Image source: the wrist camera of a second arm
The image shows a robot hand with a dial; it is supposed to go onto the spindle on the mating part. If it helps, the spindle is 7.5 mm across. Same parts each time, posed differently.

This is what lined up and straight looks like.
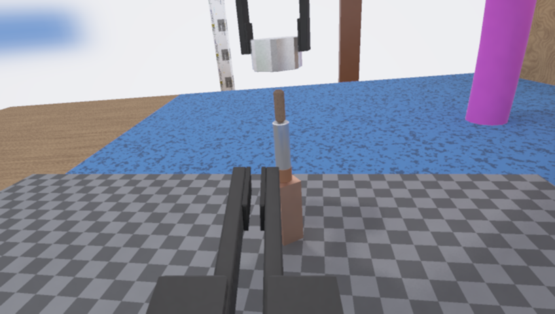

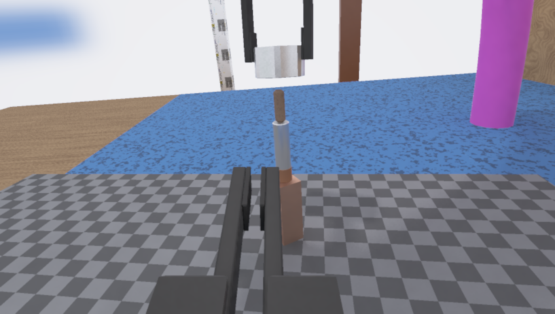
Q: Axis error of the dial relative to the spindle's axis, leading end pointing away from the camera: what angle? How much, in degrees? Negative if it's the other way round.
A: -6
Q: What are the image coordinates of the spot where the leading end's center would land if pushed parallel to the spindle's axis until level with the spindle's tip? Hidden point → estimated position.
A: (280, 89)

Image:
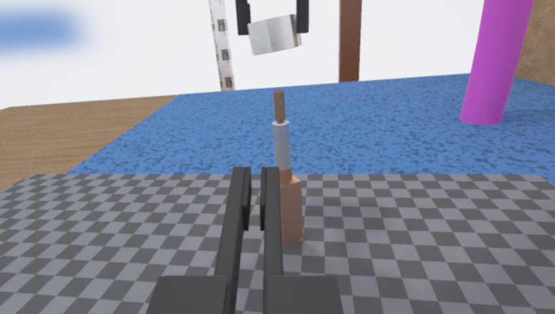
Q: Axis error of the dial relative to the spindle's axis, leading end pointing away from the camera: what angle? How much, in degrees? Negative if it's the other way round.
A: -2
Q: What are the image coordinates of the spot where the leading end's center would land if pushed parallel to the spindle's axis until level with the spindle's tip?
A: (279, 88)

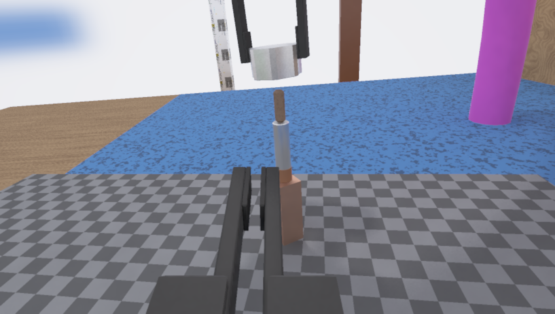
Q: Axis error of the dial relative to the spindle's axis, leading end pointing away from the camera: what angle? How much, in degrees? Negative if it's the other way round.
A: 0
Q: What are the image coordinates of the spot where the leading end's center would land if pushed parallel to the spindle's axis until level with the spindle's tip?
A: (277, 90)

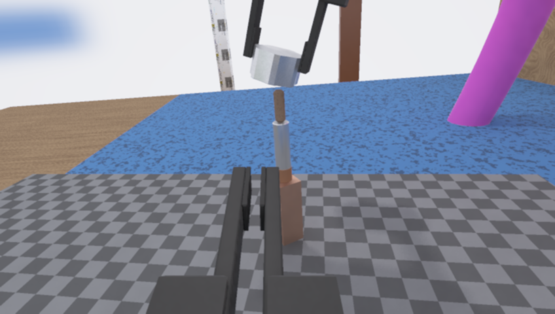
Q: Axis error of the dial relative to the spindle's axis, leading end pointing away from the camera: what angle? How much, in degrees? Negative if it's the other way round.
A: 5
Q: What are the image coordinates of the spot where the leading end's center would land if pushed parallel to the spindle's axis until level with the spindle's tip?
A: (273, 89)

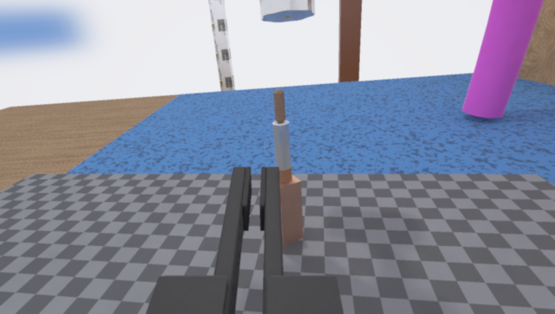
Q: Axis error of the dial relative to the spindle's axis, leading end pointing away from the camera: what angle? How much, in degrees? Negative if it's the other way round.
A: -9
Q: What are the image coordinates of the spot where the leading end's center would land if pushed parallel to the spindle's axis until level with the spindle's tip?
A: (291, 89)

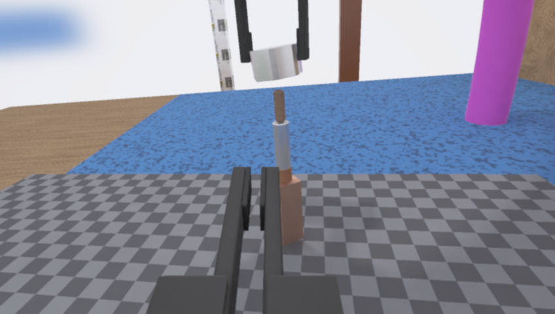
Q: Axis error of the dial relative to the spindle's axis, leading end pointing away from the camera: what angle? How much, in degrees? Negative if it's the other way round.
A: -1
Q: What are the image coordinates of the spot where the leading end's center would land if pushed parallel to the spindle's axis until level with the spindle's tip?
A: (279, 89)

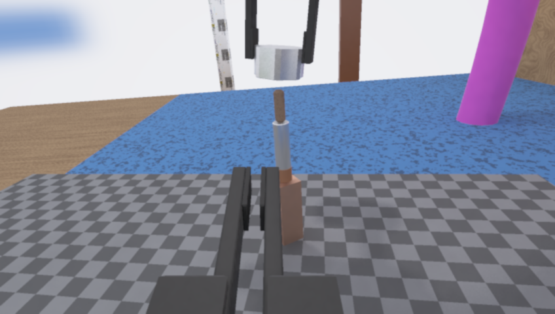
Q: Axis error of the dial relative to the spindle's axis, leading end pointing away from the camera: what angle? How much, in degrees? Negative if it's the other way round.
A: 1
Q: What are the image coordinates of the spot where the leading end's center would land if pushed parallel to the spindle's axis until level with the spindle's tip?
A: (279, 89)
